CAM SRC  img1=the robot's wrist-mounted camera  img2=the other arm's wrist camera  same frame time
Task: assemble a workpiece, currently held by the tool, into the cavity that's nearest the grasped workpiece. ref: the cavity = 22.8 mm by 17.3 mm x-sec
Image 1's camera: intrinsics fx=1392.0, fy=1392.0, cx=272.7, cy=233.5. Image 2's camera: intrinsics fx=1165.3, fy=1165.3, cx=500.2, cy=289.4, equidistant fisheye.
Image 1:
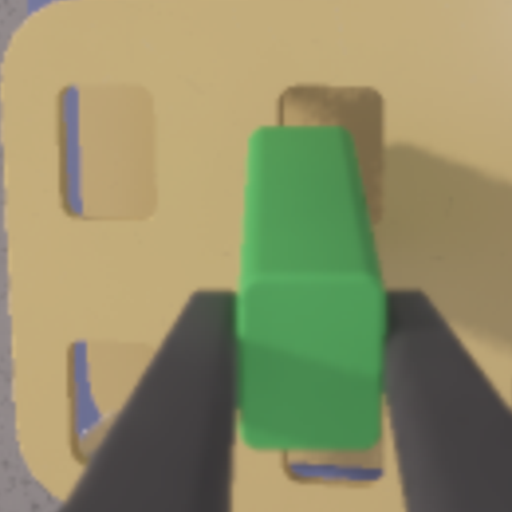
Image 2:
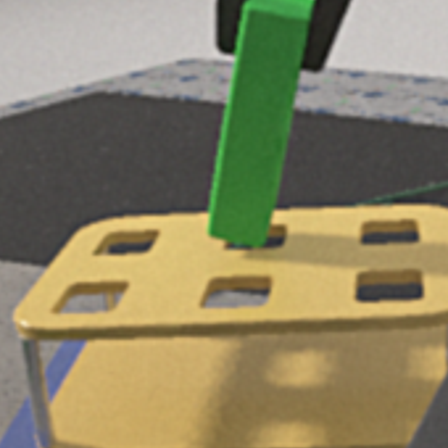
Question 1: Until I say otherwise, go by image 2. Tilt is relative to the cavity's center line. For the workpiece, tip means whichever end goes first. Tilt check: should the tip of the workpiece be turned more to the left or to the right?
right

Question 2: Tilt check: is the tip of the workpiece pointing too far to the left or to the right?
left

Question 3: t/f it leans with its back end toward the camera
true

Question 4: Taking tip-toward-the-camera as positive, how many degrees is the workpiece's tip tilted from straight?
-11 degrees

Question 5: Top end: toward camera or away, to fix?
away

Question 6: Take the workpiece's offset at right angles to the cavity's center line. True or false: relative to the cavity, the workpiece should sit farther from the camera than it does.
True

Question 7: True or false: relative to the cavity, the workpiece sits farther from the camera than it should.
False

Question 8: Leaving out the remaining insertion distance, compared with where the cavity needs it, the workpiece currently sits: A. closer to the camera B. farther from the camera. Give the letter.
A

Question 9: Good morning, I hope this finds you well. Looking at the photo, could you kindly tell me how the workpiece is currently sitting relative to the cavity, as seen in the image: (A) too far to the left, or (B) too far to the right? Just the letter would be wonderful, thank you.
A
